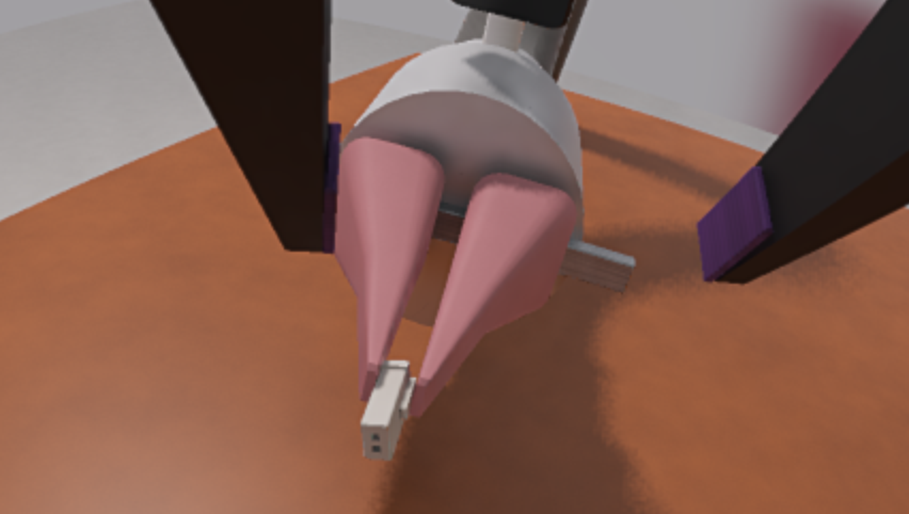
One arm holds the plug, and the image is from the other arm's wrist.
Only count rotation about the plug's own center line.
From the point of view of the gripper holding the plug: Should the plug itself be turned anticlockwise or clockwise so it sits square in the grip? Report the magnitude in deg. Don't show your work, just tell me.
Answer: anticlockwise, 17°

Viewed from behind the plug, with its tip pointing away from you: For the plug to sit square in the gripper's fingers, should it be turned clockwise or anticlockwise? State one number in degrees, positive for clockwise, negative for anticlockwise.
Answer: -17
